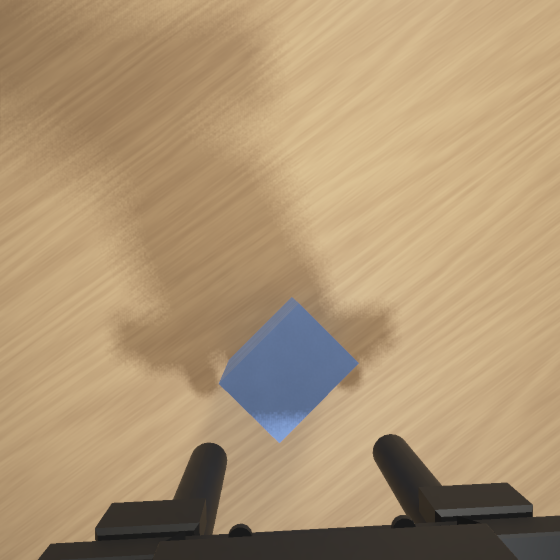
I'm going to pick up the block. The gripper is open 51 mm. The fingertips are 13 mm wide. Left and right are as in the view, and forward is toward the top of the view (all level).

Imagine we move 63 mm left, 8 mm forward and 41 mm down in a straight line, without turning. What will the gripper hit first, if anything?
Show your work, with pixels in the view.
Path of the gripper's tip: (299, 453) to (153, 397)
Height above the table: 40 mm to 0 mm
After 34 mm, a finger hits the block at (298, 424).
Answer: The block
